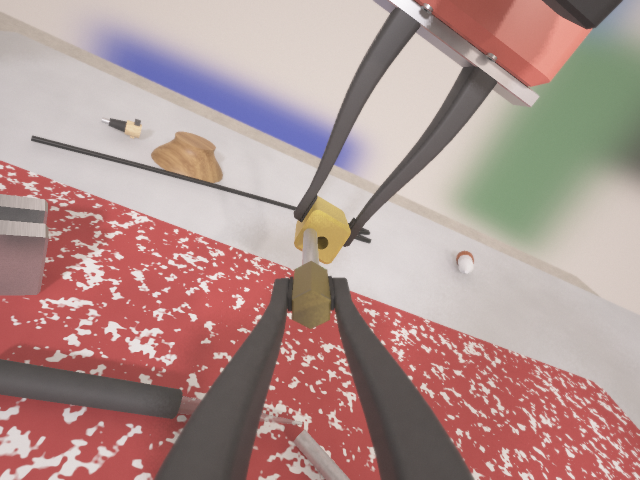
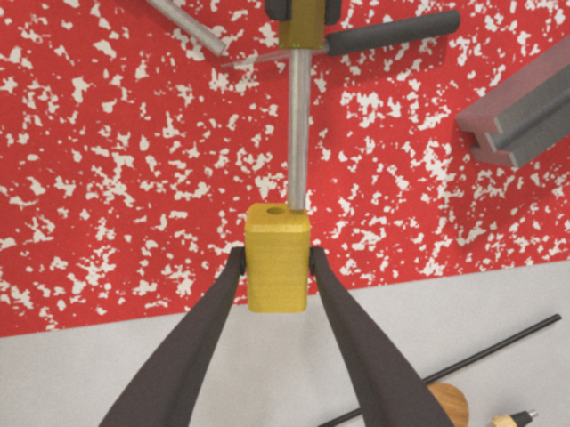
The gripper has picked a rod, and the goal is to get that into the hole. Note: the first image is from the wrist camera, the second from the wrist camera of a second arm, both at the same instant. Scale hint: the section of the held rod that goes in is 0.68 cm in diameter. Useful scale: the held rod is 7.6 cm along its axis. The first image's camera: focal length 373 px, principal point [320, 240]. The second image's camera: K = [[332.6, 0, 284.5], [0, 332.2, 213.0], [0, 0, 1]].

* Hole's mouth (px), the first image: [321, 242]
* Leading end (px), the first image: [310, 234]
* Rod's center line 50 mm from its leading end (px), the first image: [310, 276]
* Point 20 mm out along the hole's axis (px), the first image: [322, 257]
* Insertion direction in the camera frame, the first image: [-0.03, -0.32, 0.95]
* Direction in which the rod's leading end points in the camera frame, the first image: [-0.03, -0.32, 0.95]
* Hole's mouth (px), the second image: [275, 210]
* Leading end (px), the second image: [296, 206]
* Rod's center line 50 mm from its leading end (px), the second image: [300, 54]
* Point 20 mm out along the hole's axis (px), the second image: [275, 158]
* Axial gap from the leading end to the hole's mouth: 0.002 m
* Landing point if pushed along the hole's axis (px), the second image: [296, 212]
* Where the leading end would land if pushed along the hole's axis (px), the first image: [310, 233]
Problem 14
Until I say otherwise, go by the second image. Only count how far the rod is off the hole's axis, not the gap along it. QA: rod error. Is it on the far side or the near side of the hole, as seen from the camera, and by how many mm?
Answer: Near side, 1 mm
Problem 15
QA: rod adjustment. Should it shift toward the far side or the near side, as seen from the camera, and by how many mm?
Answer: Far side, 1 mm
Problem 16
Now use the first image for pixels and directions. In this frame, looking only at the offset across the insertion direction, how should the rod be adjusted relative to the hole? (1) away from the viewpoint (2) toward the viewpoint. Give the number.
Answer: 1
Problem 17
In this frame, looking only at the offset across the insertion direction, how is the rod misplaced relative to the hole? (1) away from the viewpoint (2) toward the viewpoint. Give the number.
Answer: 2
